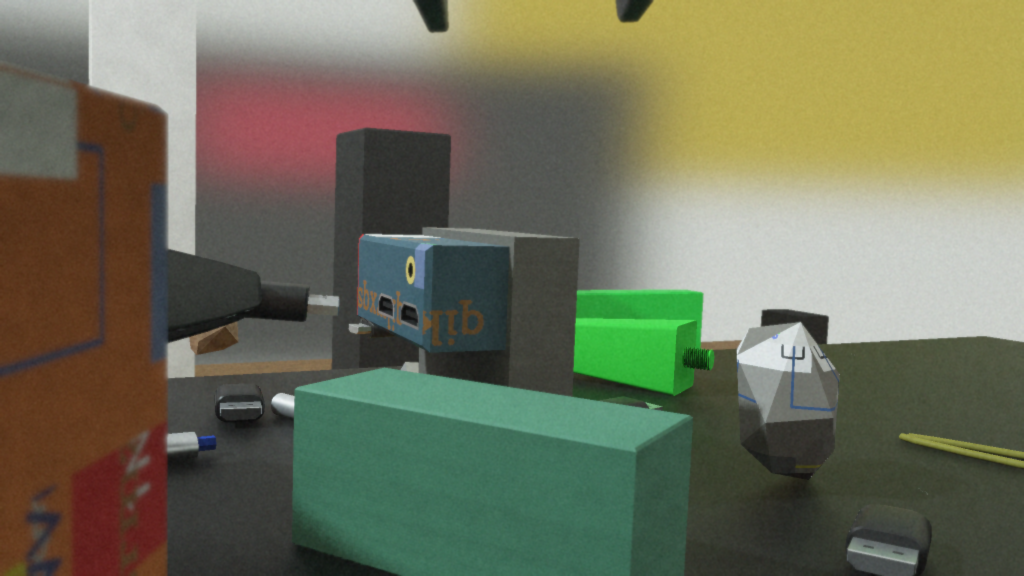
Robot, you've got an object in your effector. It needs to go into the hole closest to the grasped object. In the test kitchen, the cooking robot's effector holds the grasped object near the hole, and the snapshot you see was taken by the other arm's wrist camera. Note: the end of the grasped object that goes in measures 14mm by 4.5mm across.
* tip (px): (338, 305)
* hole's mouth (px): (386, 305)
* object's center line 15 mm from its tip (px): (286, 301)
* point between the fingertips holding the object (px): (252, 296)
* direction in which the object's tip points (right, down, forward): [0.97, 0.09, 0.21]
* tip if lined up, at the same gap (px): (342, 306)
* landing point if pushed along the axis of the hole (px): (382, 305)
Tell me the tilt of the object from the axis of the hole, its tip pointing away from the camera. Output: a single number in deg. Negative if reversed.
-13
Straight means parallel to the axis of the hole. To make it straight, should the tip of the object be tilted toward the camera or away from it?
The tip should be tilted 13° away from the camera.
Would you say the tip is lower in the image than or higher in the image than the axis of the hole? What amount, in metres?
0.000 m
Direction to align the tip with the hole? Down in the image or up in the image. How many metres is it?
0.000 m
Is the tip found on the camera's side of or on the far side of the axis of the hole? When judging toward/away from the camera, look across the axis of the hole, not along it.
far side
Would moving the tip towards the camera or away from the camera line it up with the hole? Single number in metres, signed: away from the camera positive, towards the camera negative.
-0.004
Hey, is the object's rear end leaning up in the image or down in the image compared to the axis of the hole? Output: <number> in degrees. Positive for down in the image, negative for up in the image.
-5
